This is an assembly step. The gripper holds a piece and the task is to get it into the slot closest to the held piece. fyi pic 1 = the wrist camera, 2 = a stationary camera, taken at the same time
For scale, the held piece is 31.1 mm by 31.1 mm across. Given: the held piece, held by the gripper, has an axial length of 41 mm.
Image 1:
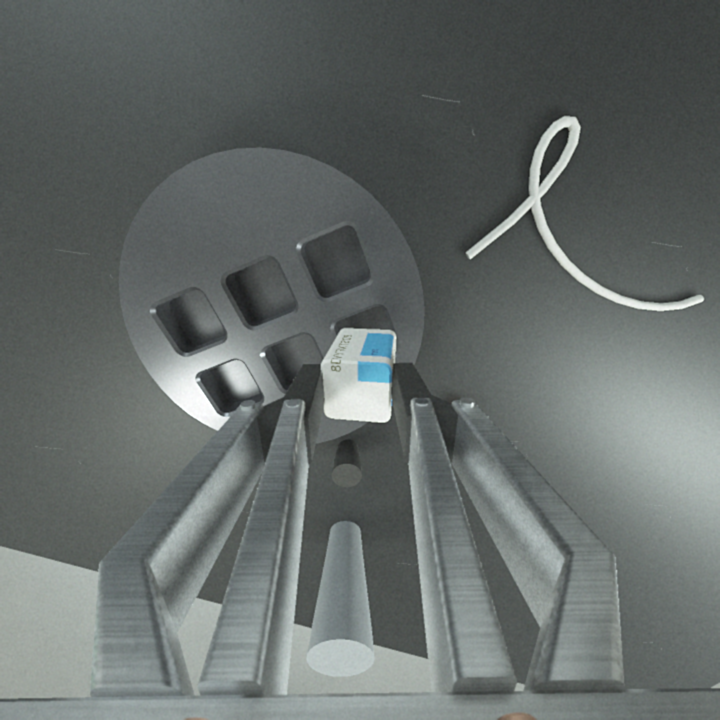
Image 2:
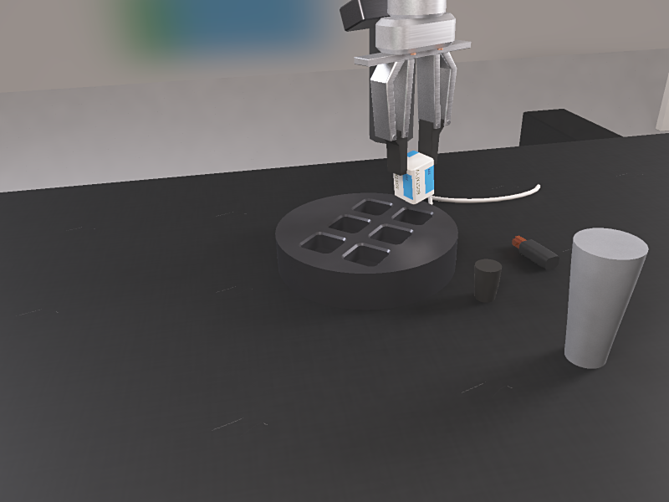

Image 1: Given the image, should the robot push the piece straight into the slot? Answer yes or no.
No. Swing the piece's tail end 9.4° right and 2.9° closer to the camera, pivoting on its leading end. Turn it 20.5° counterclockwise, as seen from its tail end. Then push it straight in.
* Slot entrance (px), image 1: (366,338)
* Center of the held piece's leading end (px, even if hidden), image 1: (367,354)
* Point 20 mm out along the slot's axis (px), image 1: (367,349)
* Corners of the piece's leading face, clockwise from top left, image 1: (341,329), (394,331), (392,378), (343,375)
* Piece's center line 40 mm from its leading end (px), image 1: (356,392)
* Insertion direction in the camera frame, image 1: [-0.01, -0.38, 0.92]
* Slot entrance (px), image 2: (412,215)
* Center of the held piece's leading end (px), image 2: (414,194)
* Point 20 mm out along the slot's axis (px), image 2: (413,198)
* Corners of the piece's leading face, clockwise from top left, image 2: (394,195), (414,184), (434,193), (413,205)
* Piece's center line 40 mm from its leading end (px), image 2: (412,160)
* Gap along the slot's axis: 25.0 mm
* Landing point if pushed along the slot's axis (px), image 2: (413,216)
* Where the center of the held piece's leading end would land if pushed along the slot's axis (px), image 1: (366,340)
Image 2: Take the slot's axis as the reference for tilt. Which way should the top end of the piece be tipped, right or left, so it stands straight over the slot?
It should be tipped right.
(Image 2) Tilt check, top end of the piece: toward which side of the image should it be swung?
Right
